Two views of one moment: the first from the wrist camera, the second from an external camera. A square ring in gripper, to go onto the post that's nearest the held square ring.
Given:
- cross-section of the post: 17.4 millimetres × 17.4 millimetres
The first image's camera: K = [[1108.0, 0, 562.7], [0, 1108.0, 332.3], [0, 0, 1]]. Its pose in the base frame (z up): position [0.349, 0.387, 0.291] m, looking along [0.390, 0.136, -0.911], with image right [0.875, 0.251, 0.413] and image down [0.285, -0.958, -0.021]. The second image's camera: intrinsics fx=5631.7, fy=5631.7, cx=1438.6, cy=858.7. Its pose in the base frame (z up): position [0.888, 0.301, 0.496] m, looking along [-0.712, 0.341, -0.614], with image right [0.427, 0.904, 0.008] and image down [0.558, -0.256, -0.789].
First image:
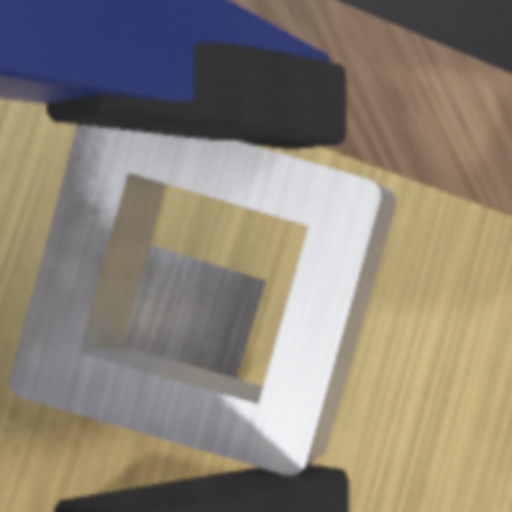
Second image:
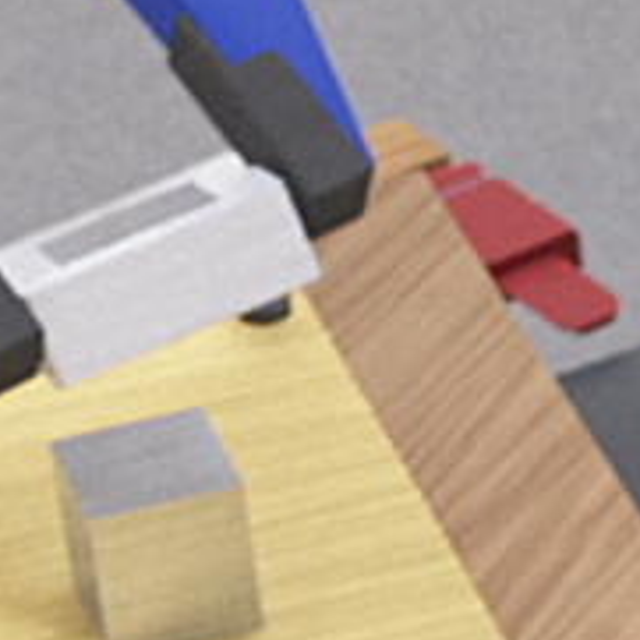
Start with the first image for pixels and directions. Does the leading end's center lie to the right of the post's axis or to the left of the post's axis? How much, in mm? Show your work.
Leading end at (227,287), post at (177,326)
Gap along the axis ≈ 19.3 mm
Pushed straight on, it lands at (206,296)
Its miss has a component of 28.4 px to the right
Scale that way ≈ 8.45 px/mm
Offset = 28.4 / 8.45 = 3.4 mm
So: 3.4 mm right
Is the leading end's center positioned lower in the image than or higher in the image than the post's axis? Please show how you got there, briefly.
Leading end at (227,287), post at (177,326)
Gap along the axis ≈ 19.3 mm
Pushed straight on, it lands at (206,296)
Its miss has a component of 29.9 px toward the top of the picture
Scale that way ≈ 8.05 px/mm
Offset = 29.9 / 8.05 = 3.7 mm
So: higher
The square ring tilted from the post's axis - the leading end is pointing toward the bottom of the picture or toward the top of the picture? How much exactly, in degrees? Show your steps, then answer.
Leading end at (227,287)
10 mm back along its center line: (196,289)
If it were straight, that would be at (240,282)
The difference has a component of 7.8 px toward the bottom of the picture
At about 9.95 px/mm, that's 7.8 / 9.95 = 0.8 mm
Its back end leans asin(0.8 / 10) = 5° that way, so its leading end points toward the top of the picture
So: 5° up
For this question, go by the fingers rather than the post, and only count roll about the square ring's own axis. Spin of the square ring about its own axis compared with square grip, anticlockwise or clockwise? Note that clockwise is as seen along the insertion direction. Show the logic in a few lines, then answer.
Across its leading end, its midline runs from (190,421) to (264,152)
Square in the fingers, that would run from (229,427) to (225,146)
So it's rolled about 16° clockwise
So: clockwise
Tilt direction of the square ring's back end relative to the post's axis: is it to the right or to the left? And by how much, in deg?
24° left
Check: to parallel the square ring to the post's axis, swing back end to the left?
no
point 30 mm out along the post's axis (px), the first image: (206,318)
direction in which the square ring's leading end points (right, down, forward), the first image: [0.00, -0.06, 1.00]
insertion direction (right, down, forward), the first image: [-0.41, 0.02, 0.91]
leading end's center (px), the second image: (168,315)
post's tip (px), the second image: (145,462)
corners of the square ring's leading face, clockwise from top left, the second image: (16,351), (271,241), (325,277), (58,393)
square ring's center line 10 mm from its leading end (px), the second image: (130,230)
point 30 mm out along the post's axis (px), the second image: (108,229)
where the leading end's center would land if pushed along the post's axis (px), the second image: (190,463)
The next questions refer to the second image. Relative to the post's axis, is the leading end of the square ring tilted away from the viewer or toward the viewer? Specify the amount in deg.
20° toward
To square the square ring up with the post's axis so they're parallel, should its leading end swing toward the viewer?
no
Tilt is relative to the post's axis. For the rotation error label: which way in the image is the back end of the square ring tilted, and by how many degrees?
Left, 15°
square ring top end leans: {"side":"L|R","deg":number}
{"side":"L","deg":15}
